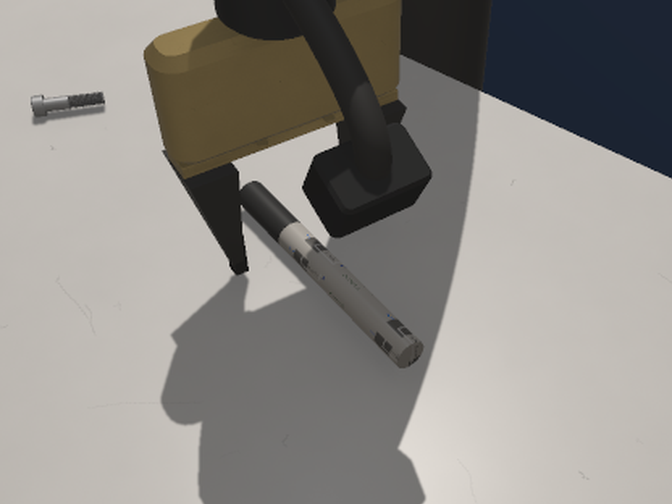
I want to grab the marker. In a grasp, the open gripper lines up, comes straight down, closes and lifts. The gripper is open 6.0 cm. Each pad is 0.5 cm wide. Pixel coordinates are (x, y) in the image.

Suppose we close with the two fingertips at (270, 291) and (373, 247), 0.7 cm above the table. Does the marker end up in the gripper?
Yes
